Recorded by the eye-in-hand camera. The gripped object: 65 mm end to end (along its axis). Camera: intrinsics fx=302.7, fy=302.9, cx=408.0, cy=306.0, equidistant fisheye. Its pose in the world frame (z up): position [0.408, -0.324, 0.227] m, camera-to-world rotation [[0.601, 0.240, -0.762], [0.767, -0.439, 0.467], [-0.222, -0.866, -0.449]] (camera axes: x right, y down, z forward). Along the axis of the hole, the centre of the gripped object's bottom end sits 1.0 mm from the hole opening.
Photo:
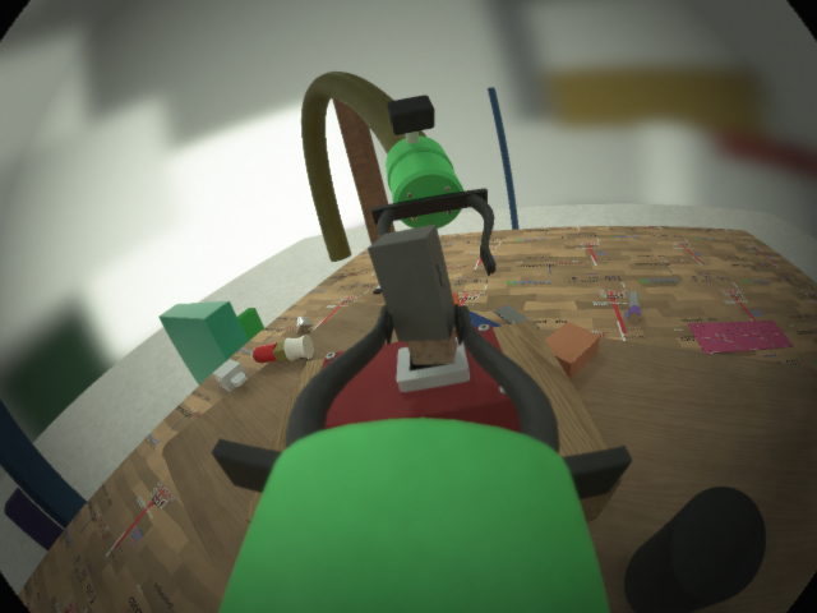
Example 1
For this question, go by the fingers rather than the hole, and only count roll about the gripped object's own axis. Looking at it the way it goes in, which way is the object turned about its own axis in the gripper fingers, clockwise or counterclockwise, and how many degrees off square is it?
14° clockwise
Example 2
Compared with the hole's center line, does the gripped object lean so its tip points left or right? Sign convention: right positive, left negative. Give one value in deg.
2
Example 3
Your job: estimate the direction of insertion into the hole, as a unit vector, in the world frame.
[0.00, 0.00, -1.00]
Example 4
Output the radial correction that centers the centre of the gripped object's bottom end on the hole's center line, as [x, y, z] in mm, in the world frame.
[-2.3, -1.8, 0.0]
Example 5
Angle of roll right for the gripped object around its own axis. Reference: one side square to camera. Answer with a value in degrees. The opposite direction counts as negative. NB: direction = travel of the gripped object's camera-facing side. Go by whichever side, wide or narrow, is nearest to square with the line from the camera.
-22
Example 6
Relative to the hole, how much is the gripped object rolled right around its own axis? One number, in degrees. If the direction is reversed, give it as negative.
-17
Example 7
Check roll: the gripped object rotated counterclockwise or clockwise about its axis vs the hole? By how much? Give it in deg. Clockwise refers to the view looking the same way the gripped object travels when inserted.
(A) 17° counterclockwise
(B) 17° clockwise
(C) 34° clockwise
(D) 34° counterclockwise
B
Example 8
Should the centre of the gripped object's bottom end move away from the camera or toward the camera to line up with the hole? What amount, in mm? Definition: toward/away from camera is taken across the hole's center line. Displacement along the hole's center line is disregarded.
away, 0.8 mm
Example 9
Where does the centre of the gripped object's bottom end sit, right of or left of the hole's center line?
right
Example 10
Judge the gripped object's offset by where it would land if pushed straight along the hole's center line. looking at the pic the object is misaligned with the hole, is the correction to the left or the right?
to the left
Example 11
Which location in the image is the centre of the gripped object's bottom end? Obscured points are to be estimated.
(436, 356)
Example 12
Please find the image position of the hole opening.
(430, 358)
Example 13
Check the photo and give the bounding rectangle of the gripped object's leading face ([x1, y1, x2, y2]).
[414, 348, 456, 364]
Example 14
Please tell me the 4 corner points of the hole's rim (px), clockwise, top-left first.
(410, 354), (449, 346), (452, 362), (410, 370)
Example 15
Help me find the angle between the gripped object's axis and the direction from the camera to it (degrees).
53°
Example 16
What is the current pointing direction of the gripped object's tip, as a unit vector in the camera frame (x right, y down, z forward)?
[0.26, 0.86, 0.44]
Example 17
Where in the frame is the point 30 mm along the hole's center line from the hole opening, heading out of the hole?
(419, 308)
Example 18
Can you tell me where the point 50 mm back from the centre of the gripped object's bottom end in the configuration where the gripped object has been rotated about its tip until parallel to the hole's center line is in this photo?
(415, 265)
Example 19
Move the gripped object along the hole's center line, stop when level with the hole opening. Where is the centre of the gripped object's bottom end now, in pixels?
(436, 357)
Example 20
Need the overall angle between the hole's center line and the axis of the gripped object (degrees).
2°
